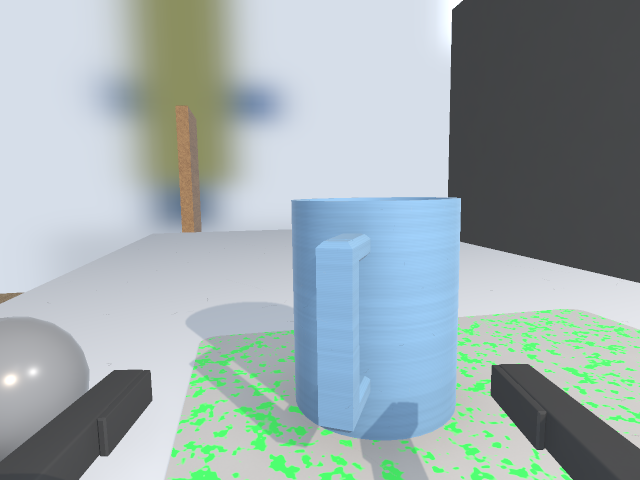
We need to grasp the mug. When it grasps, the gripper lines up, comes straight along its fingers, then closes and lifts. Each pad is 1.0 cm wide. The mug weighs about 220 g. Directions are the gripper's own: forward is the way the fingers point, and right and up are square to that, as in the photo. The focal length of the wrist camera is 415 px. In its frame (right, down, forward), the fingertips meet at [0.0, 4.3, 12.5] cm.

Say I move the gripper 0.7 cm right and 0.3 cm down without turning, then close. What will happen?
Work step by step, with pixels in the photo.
Open fingertips: [176, 394] and [515, 389]
Their height above the table: 3.8 cm
Way in: clear.
Between the pads: nothing. They close 0.8 cm short of it.
Answer: The fingers miss it, and close on air.
